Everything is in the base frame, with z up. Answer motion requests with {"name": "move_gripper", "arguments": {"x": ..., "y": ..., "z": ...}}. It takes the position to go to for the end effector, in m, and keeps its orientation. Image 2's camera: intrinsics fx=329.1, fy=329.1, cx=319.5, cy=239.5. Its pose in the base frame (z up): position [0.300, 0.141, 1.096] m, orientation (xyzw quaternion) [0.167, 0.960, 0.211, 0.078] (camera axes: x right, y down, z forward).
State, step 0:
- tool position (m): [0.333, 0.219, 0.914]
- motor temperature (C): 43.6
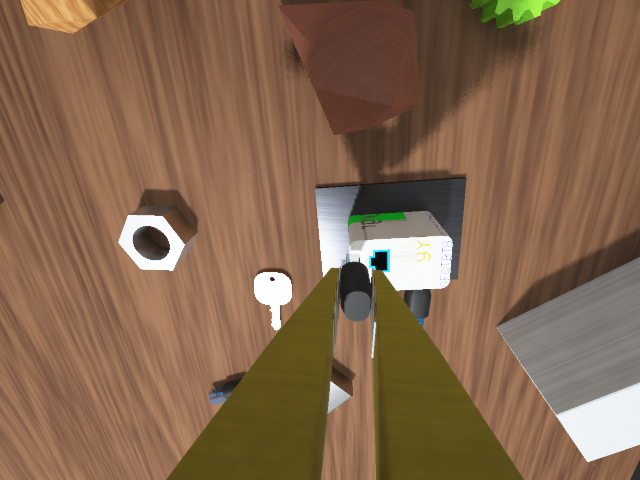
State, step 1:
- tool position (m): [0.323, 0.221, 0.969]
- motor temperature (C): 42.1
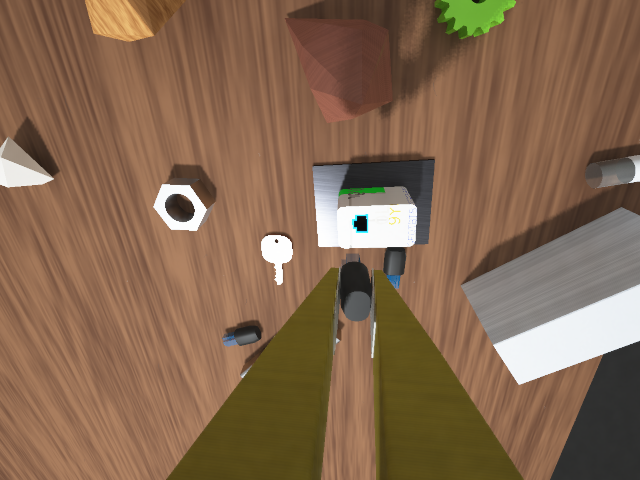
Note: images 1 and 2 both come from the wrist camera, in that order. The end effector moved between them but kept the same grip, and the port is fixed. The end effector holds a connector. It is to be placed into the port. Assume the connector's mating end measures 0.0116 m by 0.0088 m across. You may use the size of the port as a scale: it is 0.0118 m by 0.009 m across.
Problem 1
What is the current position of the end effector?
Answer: [0.323, 0.221, 0.969]
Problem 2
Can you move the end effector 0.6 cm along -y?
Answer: {"name": "move_gripper", "arguments": {"x": 0.323, "y": 0.215, "z": 0.969}}
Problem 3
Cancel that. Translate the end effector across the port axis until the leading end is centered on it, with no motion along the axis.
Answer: {"name": "move_gripper", "arguments": {"x": 0.318, "y": 0.229, "z": 0.969}}
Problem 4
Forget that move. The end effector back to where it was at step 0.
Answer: {"name": "move_gripper", "arguments": {"x": 0.333, "y": 0.219, "z": 0.914}}
